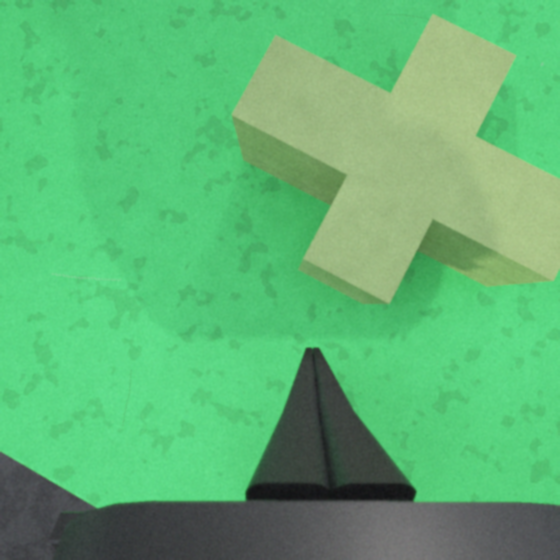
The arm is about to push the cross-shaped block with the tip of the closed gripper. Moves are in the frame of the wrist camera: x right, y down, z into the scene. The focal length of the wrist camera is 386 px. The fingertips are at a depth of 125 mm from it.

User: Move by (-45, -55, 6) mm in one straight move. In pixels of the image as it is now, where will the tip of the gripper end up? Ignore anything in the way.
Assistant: (176, 189)

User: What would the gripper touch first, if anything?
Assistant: Nothing

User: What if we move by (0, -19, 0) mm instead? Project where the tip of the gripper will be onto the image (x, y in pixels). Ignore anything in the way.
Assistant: (312, 296)
